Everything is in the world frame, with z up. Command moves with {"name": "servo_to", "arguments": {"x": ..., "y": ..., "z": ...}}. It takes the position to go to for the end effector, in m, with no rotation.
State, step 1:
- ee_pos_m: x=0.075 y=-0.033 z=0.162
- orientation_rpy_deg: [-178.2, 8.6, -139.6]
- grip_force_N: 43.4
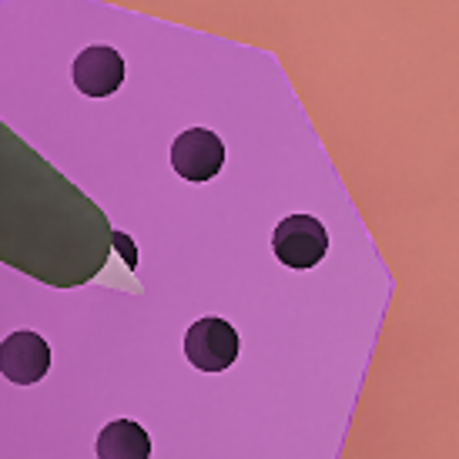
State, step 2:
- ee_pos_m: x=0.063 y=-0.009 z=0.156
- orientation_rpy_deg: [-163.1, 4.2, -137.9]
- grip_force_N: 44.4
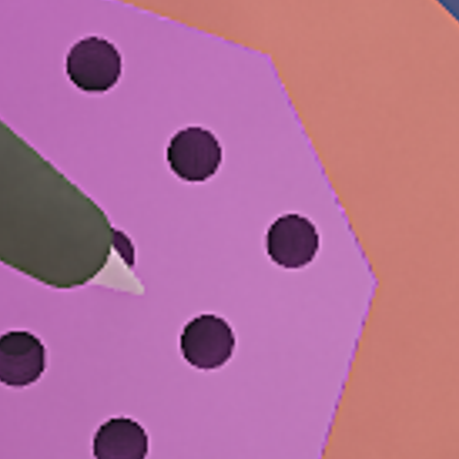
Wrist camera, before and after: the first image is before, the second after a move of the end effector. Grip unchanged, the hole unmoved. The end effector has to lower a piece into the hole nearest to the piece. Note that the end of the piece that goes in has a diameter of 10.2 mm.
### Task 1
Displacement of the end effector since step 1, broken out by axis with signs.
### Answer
x=-0.012 y=0.024 z=-0.006
